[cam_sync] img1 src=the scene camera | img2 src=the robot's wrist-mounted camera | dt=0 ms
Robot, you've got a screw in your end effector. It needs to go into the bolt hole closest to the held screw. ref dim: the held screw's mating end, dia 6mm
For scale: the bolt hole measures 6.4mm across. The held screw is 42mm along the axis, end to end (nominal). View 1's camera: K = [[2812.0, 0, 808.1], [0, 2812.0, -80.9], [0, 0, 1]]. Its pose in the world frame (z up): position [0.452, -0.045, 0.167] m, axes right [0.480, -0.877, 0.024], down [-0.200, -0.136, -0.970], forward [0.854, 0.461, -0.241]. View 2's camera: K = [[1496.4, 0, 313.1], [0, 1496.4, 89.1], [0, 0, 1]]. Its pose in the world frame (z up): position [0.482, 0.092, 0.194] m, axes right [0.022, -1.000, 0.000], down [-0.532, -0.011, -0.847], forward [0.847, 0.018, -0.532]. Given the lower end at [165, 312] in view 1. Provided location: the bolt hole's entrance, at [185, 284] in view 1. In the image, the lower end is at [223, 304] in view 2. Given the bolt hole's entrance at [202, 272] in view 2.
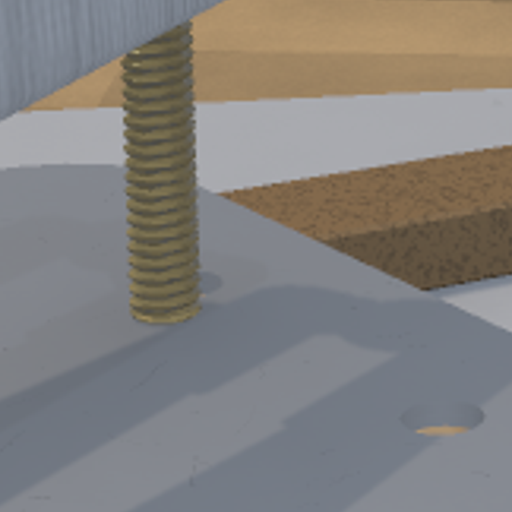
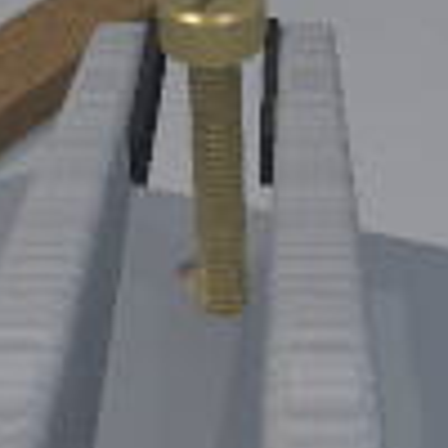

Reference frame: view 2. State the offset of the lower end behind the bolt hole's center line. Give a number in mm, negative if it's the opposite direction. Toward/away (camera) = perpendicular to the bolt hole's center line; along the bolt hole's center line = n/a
-6.3
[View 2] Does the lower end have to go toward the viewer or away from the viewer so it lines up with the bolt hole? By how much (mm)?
6.3 mm away
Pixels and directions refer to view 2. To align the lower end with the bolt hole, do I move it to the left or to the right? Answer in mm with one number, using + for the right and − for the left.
-2.5
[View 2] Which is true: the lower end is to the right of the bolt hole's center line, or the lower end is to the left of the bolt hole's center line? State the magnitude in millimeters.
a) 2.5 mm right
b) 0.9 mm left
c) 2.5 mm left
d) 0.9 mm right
a
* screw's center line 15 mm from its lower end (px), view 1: [159, 141]
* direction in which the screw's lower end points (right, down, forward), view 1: [-0.02, 0.97, 0.24]
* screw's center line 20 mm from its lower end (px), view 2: [218, 166]
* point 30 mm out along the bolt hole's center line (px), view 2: [191, 63]
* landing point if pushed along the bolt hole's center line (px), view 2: [224, 305]
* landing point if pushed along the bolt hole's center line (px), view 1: [165, 313]
